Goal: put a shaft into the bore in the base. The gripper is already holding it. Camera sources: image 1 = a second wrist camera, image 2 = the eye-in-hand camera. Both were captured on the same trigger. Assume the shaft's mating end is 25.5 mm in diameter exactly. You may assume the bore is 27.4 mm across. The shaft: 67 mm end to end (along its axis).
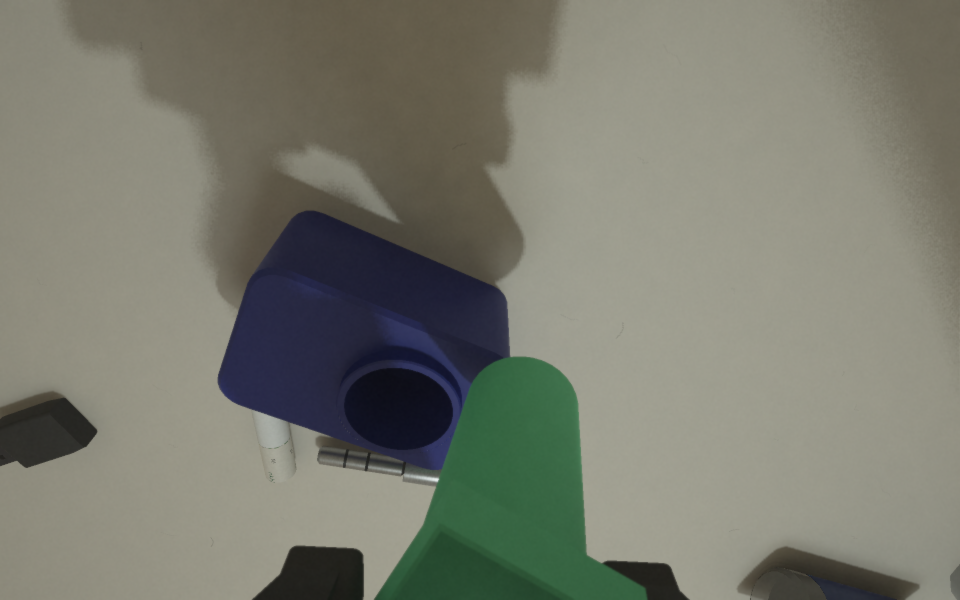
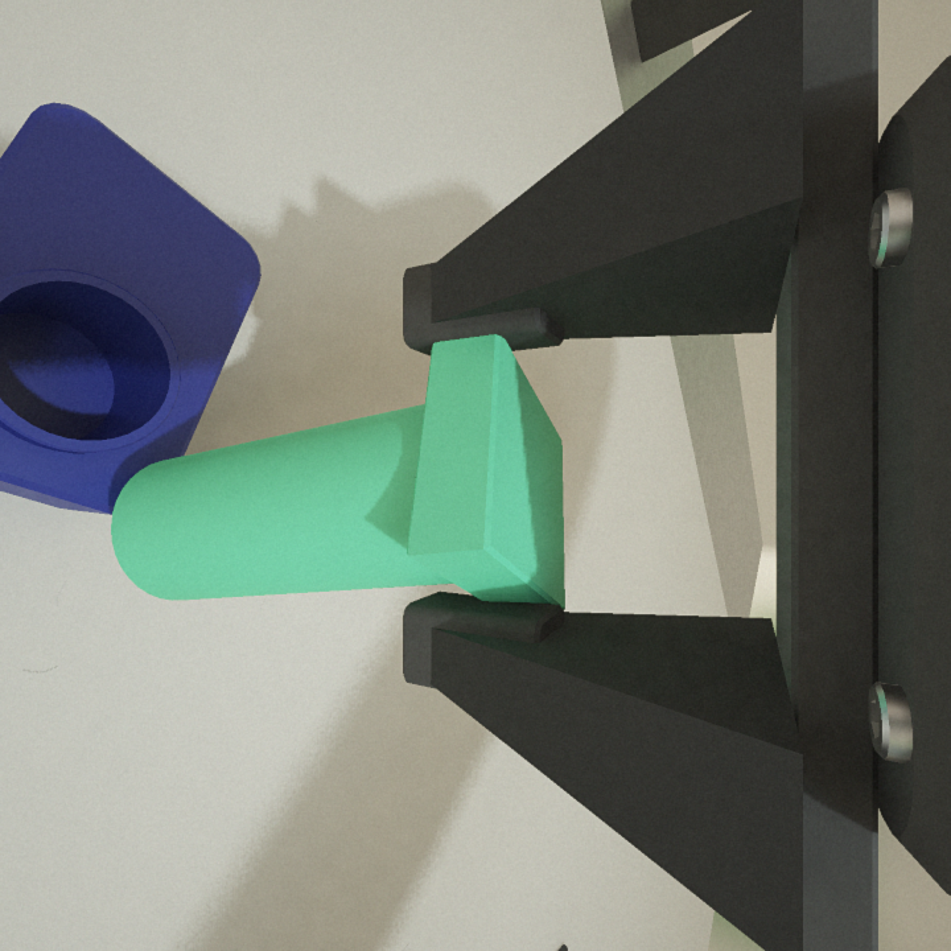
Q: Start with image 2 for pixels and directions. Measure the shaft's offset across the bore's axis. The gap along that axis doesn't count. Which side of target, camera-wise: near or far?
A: Far.

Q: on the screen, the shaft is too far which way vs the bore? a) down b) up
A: a

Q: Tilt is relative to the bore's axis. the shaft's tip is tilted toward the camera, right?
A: yes

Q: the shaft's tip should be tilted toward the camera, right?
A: no

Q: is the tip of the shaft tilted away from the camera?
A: no

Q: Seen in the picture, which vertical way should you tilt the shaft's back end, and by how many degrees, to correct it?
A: Down, 6°

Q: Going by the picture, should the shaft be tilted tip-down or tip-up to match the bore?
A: tip-up
